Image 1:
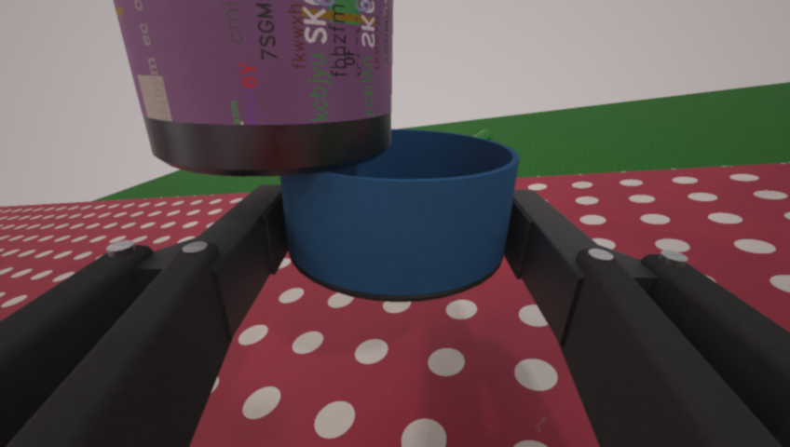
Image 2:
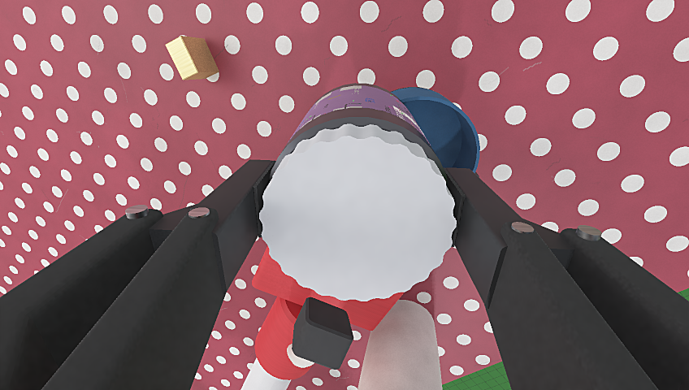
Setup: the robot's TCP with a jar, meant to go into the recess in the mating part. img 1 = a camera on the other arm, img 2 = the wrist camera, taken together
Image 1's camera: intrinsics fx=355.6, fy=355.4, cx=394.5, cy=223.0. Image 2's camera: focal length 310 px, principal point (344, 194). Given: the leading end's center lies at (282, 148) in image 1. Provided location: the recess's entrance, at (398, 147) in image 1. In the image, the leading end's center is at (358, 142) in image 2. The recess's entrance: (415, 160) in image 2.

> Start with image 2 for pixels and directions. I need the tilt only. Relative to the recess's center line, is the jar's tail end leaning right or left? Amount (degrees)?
0°

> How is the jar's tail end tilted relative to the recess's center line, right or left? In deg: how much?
0°

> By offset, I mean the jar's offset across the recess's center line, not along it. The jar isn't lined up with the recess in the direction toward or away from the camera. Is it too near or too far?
Too near

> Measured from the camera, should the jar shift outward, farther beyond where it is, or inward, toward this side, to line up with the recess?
Outward
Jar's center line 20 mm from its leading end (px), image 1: (274, 73)
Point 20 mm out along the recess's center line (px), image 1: (400, 75)
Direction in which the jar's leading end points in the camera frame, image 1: [-0.02, 0.92, 0.40]
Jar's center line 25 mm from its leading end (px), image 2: (357, 158)
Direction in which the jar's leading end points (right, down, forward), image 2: [0.05, -0.46, 0.88]
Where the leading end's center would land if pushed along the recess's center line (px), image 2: (358, 142)
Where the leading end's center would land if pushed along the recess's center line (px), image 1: (282, 148)
